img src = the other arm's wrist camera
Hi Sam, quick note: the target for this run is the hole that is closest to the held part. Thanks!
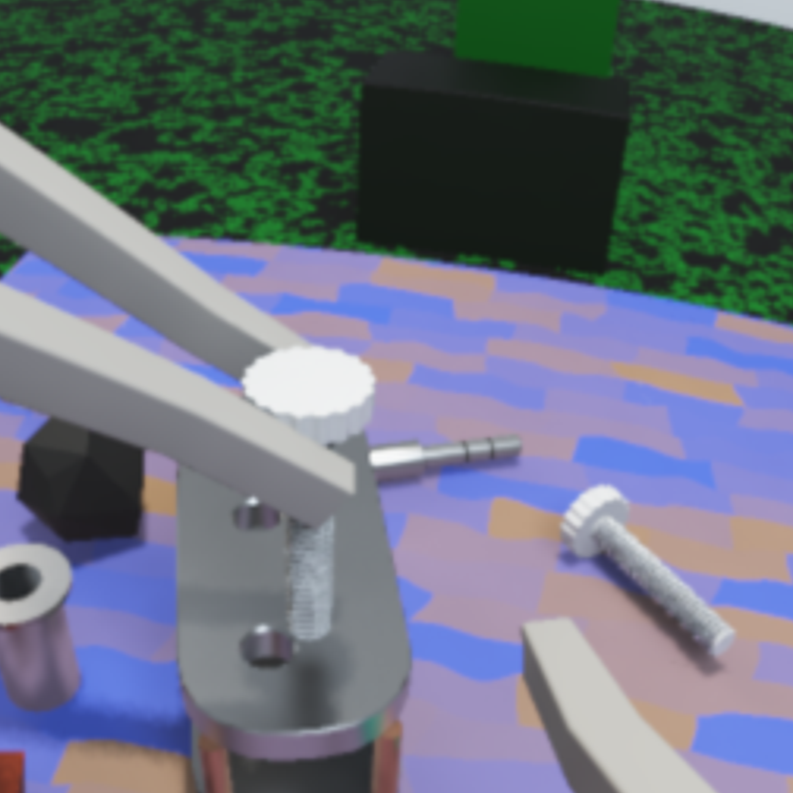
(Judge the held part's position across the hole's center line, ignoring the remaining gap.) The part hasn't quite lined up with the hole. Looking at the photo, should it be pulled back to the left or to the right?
It should be pulled back to the left.
